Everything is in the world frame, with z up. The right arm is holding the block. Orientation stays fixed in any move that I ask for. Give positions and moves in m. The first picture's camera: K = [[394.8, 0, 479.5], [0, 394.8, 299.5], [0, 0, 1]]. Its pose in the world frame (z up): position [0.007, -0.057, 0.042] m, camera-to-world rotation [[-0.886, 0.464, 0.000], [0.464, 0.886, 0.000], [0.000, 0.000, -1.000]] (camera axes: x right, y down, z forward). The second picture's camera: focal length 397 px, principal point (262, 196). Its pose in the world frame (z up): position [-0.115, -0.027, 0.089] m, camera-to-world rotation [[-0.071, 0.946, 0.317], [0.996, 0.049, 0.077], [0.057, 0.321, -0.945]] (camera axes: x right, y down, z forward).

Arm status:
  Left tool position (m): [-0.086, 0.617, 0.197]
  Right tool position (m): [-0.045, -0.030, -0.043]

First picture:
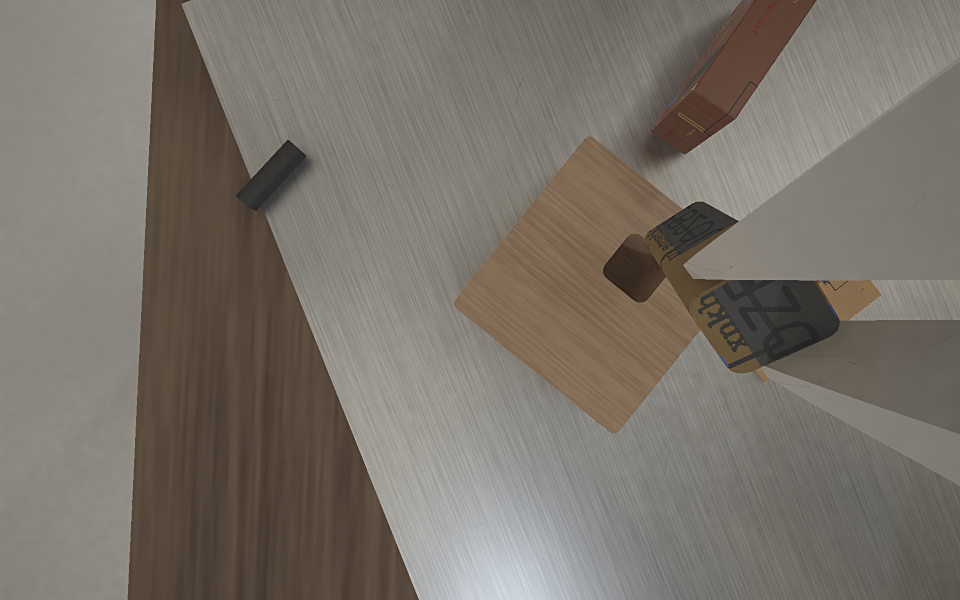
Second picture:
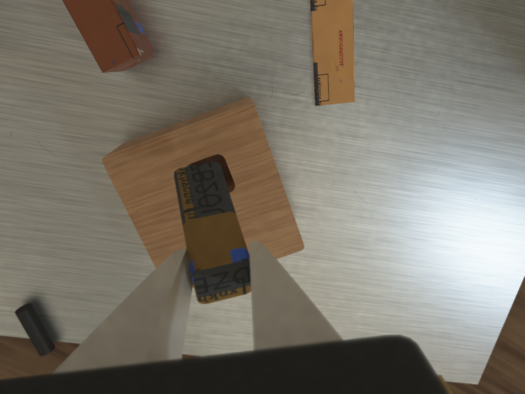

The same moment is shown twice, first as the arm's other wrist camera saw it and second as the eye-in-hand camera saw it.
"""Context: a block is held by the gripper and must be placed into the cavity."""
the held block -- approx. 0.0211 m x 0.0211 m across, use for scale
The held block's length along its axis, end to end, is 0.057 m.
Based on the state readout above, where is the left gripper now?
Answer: [-0.086, 0.617, 0.197]
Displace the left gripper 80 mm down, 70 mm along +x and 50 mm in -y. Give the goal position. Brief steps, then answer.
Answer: Now at [-0.086, 0.617, 0.197]
Move by [0.070, -0.050, -0.080]
x: -0.086 + 0.070 = -0.016
y: 0.617 - 0.050 = 0.567
z: 0.197 - 0.080 = 0.117
Answer: [-0.016, 0.567, 0.117]
